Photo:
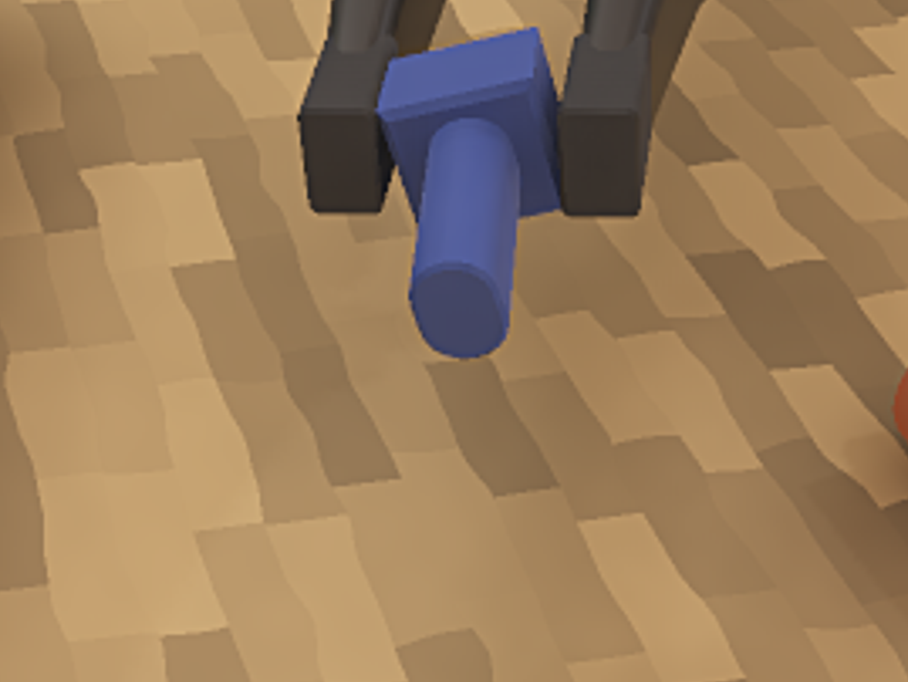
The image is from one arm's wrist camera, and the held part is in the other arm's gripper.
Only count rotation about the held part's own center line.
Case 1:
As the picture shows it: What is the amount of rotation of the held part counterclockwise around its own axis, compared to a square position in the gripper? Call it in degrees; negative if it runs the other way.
+12
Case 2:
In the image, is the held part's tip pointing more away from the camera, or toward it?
toward
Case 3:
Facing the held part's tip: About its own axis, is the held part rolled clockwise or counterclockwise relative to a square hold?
counterclockwise
